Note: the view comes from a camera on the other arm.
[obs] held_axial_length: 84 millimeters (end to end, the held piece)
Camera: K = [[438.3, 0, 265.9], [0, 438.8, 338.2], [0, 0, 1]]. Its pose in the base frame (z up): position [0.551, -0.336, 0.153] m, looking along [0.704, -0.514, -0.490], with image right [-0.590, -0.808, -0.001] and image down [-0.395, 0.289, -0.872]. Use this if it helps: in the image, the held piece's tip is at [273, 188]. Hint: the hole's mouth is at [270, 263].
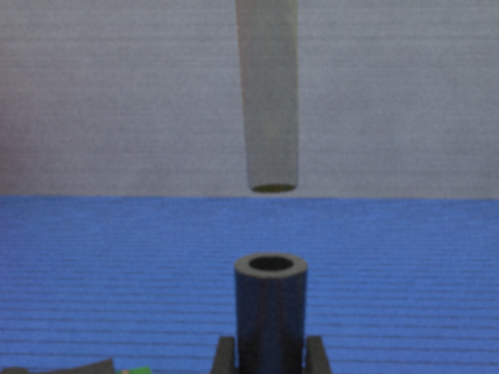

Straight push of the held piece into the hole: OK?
Not yet. Tilt the held piece's back end 2.8° right, pivoting on its leading end. Shift the held piece 22 mm to the far side. Then slide it straight in.
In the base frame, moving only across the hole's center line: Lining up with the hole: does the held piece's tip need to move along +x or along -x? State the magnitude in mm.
+x, 18 mm
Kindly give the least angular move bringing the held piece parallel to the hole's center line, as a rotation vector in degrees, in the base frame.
[3, -1, 0]
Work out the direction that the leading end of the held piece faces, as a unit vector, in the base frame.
[-0.02, -0.05, -1.00]
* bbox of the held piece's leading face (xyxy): [250, 183, 296, 193]
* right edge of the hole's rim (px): [294, 263]
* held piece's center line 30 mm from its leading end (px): [267, 27]
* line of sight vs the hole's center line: 70.1°
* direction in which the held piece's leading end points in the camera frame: [0.05, 0.86, 0.50]
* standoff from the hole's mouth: 26 mm
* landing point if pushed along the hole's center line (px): [272, 293]
